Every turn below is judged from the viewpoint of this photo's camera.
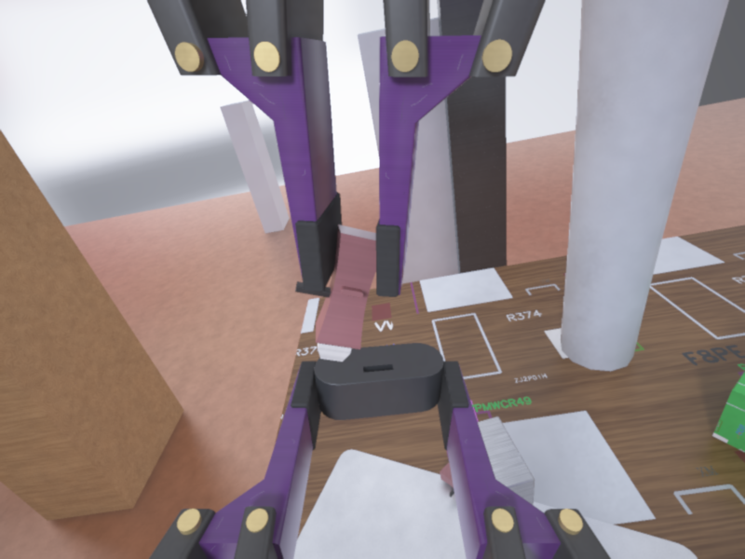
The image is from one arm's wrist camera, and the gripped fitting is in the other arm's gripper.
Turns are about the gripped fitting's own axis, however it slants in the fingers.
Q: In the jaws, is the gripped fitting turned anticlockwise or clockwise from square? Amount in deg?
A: 18° anticlockwise
